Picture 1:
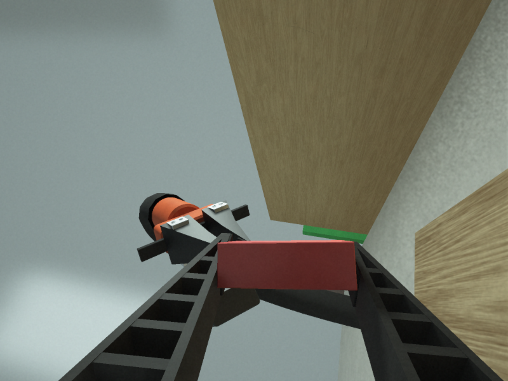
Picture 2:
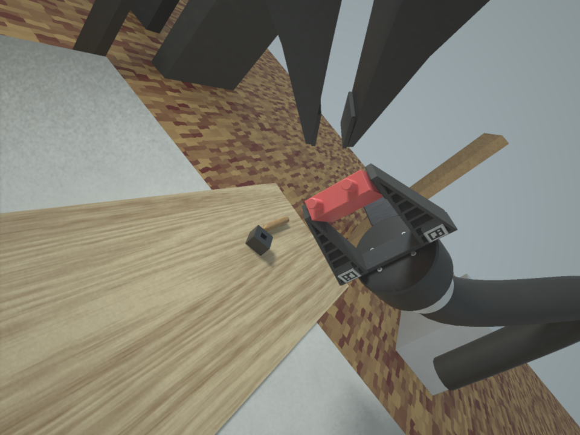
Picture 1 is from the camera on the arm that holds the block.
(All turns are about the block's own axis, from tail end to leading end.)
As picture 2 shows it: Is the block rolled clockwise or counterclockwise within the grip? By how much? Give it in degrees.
clockwise, 4°

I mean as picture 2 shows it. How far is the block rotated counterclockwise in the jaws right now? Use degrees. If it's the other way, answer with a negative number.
-4

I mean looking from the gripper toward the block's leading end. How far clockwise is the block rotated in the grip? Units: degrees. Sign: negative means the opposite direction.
-4
